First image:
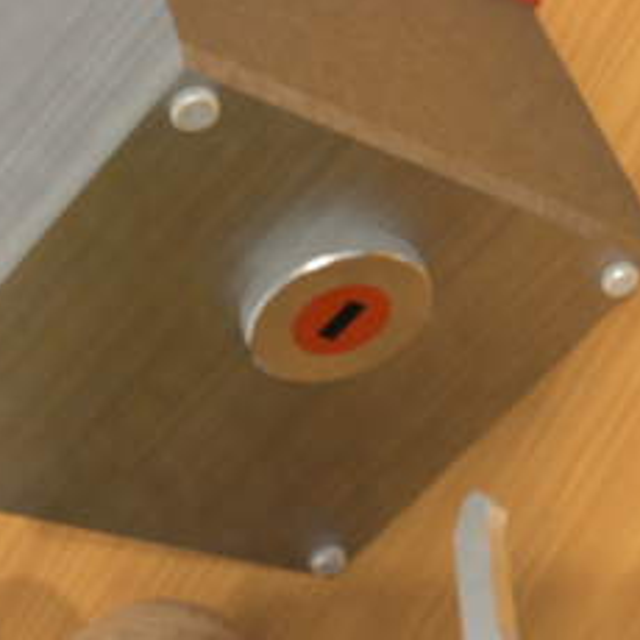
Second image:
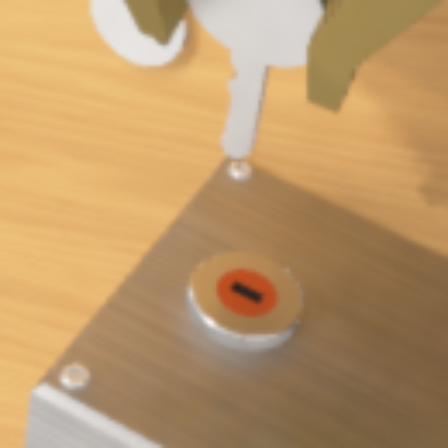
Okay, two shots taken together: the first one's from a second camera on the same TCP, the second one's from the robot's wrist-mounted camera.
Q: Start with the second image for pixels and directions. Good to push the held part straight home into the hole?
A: No. Swing the held part's rear end 2.3 deg right and 16.5 deg away from the camera, pivoting on its tip. Roll it 2.6 deg clockwise, as seen from its rear end. Shift the held part 0.92 cm right and 0.19 cm toward the camera. Then slide it straight in.
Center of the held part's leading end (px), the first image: (479, 500)
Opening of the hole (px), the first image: (341, 320)
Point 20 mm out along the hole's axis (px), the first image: (390, 460)
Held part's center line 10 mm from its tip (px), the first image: (488, 580)
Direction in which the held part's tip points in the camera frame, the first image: [-0.08, -0.50, 0.86]
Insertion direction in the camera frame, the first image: [-0.31, -0.61, 0.73]
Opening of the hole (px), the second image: (246, 292)
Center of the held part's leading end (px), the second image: (234, 152)
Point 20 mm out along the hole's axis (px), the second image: (268, 220)
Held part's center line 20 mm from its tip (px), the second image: (245, 84)
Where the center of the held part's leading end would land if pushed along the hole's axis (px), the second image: (203, 273)
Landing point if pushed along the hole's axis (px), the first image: (388, 267)
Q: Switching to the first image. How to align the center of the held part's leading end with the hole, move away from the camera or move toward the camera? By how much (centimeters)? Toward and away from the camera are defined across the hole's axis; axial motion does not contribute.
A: Away, 0.60 cm
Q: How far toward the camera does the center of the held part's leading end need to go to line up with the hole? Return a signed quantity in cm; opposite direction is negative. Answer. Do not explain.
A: -0.60
